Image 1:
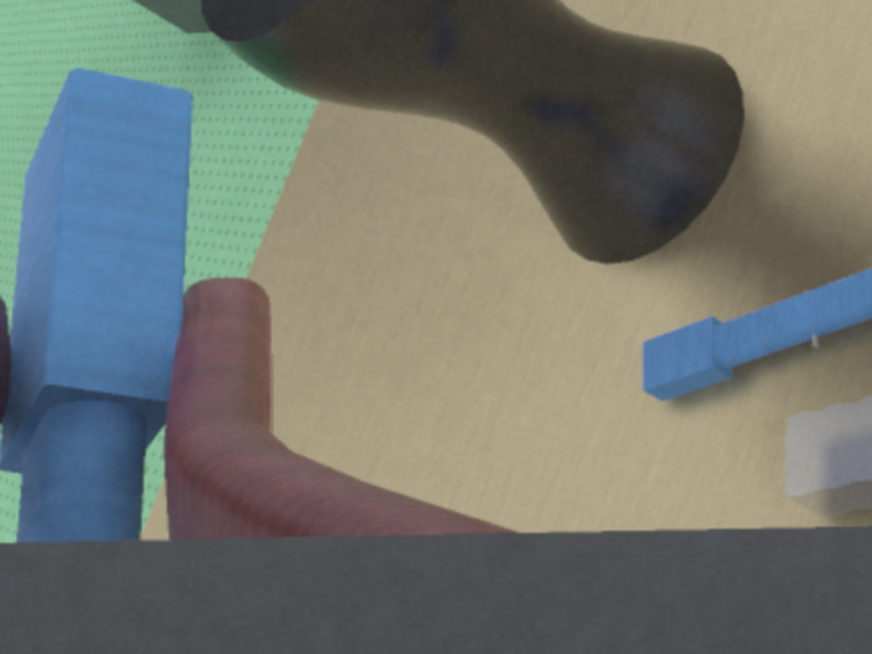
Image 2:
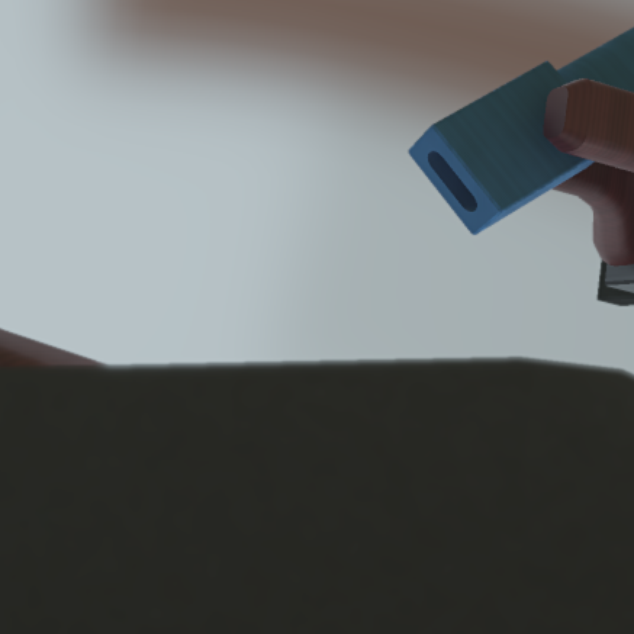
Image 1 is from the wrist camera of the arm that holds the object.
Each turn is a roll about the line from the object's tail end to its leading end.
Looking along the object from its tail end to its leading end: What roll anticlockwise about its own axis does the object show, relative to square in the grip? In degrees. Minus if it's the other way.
-20
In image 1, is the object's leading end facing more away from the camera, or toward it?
away
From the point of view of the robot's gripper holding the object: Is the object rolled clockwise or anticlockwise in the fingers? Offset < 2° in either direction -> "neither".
clockwise
